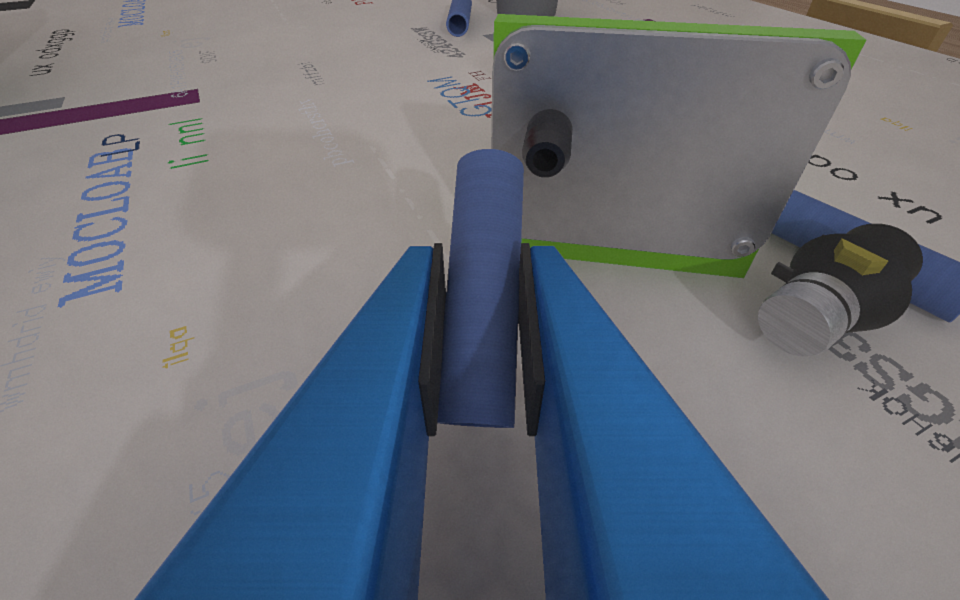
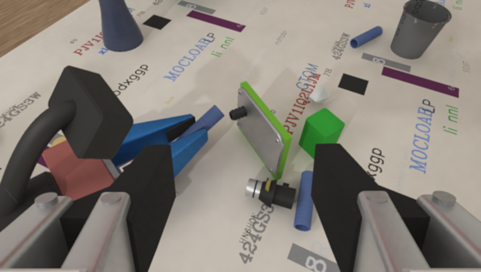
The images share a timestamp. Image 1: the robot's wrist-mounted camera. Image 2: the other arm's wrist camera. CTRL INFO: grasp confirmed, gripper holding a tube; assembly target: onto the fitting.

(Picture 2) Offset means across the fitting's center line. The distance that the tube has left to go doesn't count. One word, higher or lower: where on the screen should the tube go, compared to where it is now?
lower
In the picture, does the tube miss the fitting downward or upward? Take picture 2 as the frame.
It misses upward in the picture.
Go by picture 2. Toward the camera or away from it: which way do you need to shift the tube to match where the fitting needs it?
Toward
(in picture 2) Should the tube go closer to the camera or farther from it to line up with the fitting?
Closer
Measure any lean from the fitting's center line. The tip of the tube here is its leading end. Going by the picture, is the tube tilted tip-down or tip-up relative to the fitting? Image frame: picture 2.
tip-up
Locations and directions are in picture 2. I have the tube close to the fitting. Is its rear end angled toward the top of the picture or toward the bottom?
Bottom
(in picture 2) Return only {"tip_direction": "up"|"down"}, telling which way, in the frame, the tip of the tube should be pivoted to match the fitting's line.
{"tip_direction": "down"}
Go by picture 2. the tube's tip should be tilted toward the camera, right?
no
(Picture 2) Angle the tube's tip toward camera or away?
away
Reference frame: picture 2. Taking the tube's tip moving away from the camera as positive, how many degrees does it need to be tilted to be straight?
19°
